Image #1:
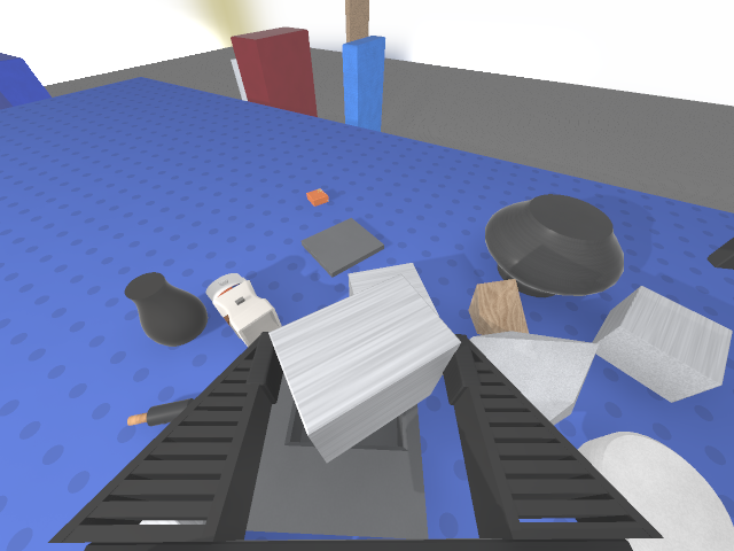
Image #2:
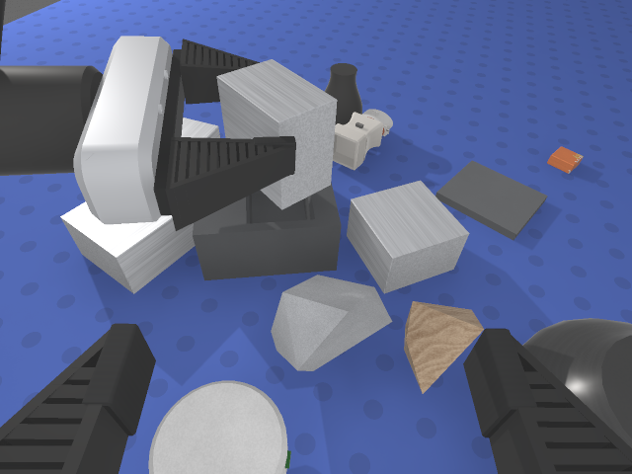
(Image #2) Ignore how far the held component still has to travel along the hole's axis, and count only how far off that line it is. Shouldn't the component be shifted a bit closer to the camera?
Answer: No

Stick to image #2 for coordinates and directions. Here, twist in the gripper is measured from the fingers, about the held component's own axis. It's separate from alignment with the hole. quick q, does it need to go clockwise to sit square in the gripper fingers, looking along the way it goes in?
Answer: yes

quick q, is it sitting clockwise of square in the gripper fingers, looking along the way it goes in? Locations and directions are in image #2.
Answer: no

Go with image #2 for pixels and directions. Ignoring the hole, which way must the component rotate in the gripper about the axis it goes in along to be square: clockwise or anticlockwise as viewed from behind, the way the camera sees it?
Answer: clockwise

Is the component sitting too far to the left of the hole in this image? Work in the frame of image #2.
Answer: No

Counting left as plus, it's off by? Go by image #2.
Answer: -0.9 mm

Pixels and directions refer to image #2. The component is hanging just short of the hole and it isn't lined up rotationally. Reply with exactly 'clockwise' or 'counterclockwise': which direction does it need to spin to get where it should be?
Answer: clockwise

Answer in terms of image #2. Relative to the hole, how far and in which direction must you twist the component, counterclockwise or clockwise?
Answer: Twist it 32° clockwise.
